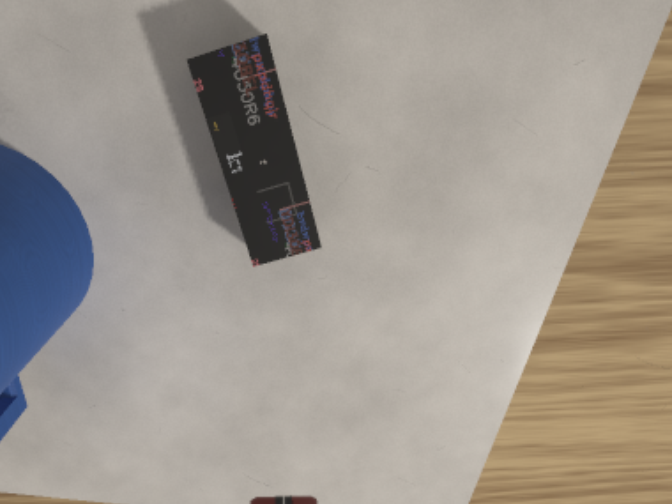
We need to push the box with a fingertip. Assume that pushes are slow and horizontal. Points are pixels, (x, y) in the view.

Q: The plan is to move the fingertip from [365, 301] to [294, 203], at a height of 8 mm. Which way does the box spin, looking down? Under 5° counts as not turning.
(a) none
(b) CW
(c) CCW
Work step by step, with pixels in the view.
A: In the view, it goes mostly up.
The center of mass is at [260, 157].
The push's line passes through the center of mass.
Pushing up, through the center of mass, slides it with almost no turn.
Answer: a
